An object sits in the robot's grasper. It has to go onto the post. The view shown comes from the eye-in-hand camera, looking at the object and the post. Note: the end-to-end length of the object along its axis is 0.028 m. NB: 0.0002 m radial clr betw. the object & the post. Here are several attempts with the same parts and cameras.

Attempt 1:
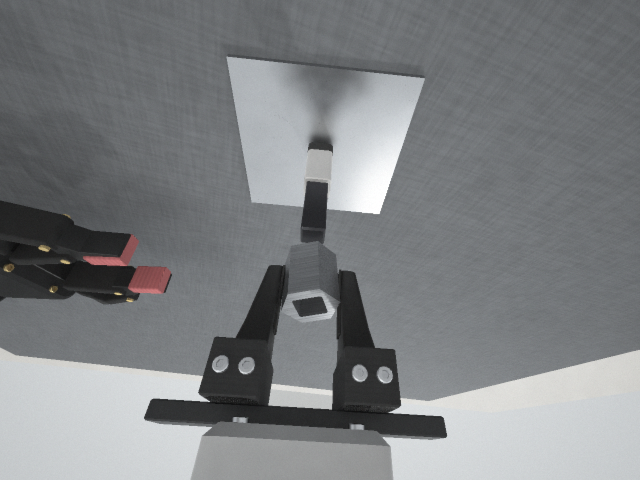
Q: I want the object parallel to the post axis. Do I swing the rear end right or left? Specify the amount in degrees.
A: left, 4°

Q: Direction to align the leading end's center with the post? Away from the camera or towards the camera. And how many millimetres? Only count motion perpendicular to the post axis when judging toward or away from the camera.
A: towards, 4.8 mm

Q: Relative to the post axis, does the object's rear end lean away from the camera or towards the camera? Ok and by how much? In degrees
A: towards, 9°

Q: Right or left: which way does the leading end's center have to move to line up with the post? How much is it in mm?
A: right, 0.1 mm

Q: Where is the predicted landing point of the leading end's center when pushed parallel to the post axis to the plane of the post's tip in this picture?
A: (311, 242)

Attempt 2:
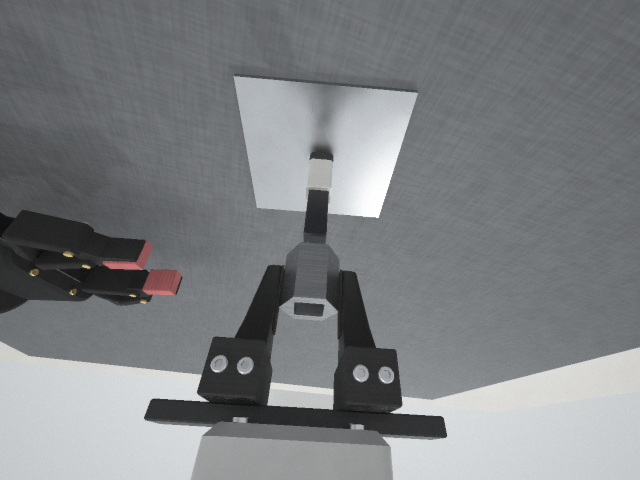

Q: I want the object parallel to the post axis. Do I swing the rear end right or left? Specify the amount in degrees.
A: 0°

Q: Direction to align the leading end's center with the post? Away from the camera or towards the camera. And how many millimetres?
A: away, 7.4 mm

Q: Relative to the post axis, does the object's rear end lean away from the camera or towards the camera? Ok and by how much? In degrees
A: 0°

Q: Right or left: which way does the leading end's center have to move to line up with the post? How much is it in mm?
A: 0.0 mm

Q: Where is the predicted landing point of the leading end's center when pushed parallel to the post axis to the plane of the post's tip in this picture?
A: (315, 233)

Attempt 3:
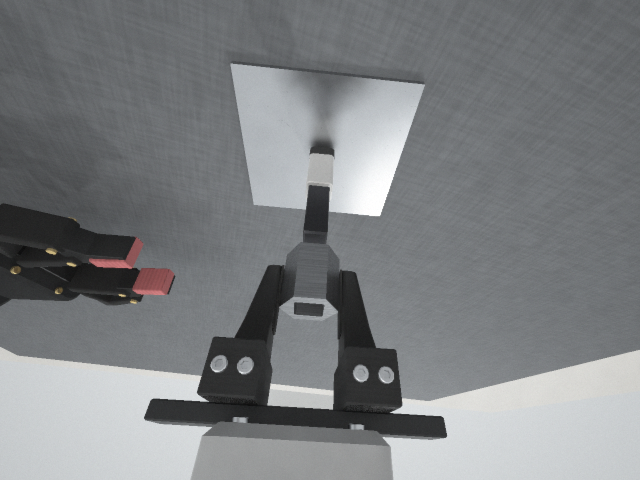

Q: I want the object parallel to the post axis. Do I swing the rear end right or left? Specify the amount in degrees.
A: 0°

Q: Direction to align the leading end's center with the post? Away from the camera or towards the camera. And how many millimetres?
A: 0.0 mm

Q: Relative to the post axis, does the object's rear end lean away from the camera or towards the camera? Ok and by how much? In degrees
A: 0°

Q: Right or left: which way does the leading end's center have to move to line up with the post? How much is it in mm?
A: 0.0 mm

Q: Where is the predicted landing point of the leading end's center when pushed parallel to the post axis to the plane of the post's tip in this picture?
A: (314, 240)
